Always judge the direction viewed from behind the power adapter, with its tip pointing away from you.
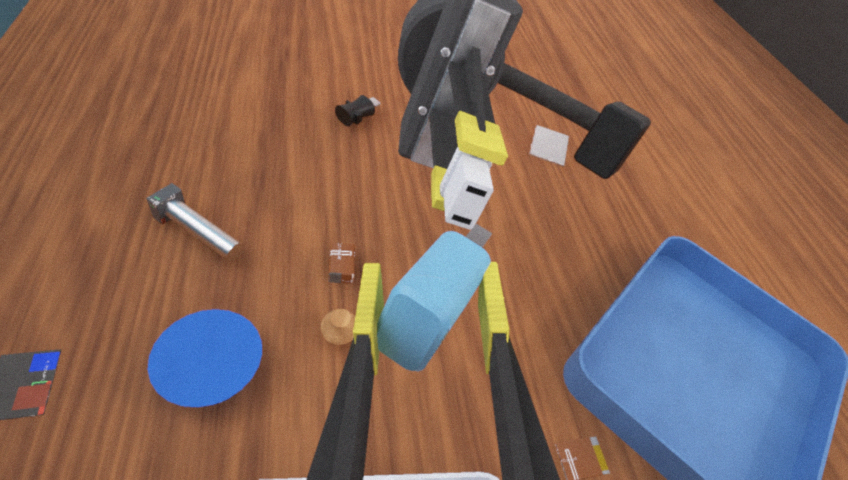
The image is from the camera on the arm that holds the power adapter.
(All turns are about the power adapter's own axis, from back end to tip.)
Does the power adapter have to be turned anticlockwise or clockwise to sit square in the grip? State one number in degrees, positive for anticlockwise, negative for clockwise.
22
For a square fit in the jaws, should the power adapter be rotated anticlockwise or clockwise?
Anticlockwise
